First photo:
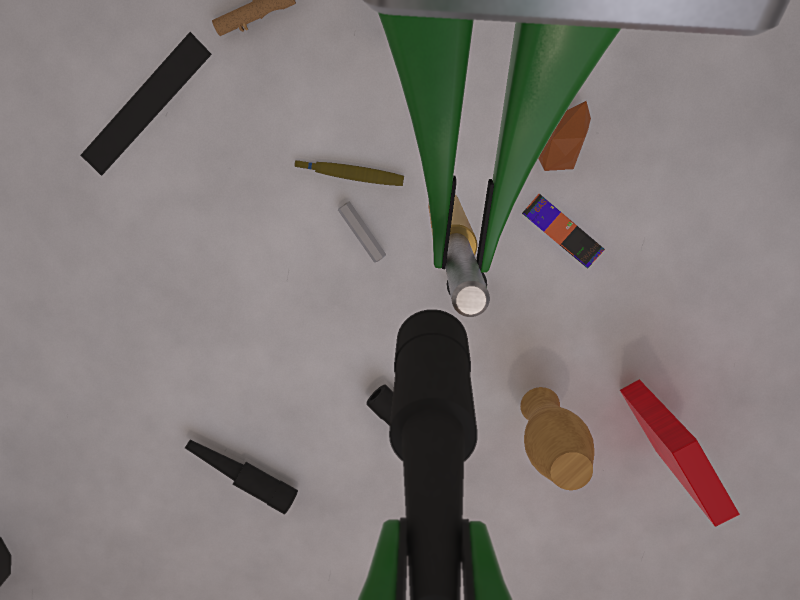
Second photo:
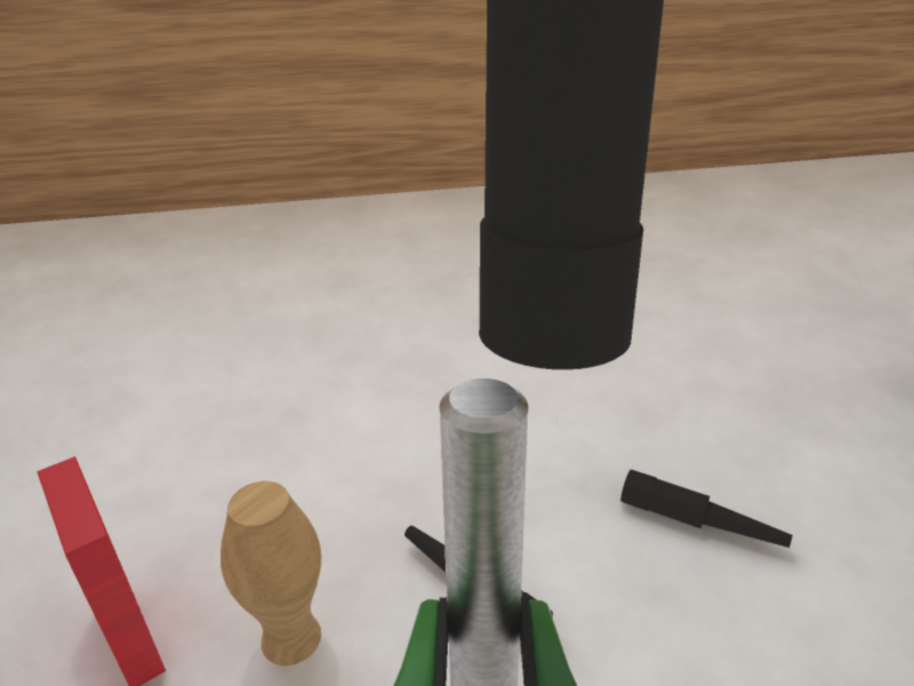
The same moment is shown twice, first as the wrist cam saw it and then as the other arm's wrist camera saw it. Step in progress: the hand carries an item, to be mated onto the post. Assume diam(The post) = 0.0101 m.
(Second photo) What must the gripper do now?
Tilt the item's tail end 5 degrees towards the camera, pivoting on its leading end. Shift the item 0.008 m left and 0.013 m towards the camera. Then slide it straight on.

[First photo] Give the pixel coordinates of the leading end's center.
(432, 341)

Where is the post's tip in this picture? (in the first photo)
(471, 300)

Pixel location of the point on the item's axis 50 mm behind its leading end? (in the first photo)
(433, 457)

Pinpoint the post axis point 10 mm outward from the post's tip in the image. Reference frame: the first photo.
(474, 312)

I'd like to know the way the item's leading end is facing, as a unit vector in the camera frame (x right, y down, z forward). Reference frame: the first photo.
[0.05, -0.38, 0.93]

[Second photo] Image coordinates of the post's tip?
(483, 397)

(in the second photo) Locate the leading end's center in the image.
(553, 335)

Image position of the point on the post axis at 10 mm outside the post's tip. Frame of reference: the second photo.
(483, 318)

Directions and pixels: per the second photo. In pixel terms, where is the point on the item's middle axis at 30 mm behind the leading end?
(568, 84)

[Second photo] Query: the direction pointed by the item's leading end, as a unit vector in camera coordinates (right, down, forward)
[0.01, 0.90, 0.43]

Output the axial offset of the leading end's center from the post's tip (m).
0.001 m

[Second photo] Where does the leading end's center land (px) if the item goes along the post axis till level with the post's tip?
(553, 341)

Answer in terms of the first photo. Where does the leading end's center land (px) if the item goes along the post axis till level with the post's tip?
(432, 340)

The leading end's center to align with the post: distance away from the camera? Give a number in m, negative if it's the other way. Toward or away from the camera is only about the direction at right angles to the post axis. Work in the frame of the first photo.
-0.009

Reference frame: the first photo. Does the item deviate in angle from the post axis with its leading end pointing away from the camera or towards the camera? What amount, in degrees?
towards, 4 degrees

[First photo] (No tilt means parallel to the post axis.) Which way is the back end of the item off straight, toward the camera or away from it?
Away from the camera, by 4°.
